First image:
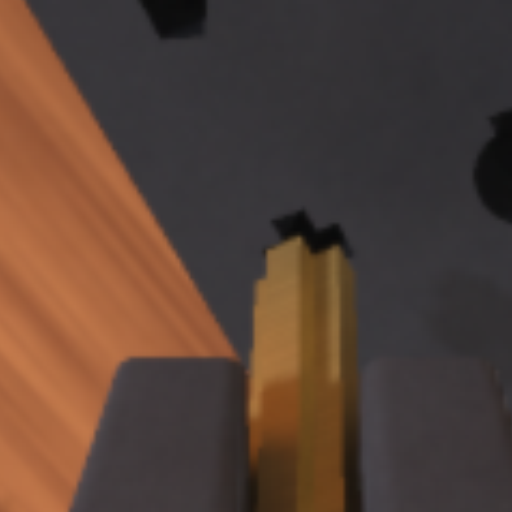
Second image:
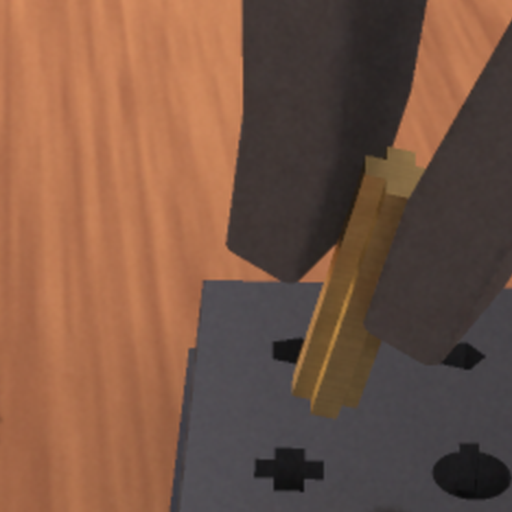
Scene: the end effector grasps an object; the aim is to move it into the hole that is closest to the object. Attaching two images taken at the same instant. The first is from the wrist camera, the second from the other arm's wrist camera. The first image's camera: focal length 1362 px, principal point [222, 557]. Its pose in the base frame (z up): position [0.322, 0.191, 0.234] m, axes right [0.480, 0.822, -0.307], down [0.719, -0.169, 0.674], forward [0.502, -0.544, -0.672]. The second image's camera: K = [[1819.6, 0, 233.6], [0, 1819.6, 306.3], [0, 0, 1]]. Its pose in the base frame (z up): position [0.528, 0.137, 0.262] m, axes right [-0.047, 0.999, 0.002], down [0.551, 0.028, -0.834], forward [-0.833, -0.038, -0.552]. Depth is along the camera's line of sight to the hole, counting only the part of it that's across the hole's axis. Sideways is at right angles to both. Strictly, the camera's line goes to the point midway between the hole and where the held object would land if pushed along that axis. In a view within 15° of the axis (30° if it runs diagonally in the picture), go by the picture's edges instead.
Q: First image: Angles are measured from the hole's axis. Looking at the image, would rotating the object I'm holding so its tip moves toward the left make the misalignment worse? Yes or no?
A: Yes
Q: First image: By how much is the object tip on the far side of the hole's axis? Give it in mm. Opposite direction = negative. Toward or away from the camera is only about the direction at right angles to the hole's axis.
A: -4.2
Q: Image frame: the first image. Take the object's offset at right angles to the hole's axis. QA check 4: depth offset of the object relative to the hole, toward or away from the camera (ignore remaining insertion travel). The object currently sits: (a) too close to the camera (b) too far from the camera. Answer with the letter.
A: a
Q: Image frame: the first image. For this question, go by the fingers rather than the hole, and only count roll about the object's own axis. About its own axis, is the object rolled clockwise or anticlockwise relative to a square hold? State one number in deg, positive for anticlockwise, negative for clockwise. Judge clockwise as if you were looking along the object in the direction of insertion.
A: +28
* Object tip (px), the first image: [305, 277]
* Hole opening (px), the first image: [308, 252]
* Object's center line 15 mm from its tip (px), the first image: [304, 399]
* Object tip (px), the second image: [324, 392]
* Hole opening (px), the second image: [289, 469]
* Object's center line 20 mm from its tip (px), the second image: [369, 263]
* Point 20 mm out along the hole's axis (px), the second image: [292, 322]
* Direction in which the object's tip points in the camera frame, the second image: [-0.20, 0.70, 0.68]
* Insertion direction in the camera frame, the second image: [0.00, 0.83, 0.55]
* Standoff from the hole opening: 9.3 mm
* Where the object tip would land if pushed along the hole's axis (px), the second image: [322, 458]
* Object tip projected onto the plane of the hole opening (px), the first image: [334, 219]
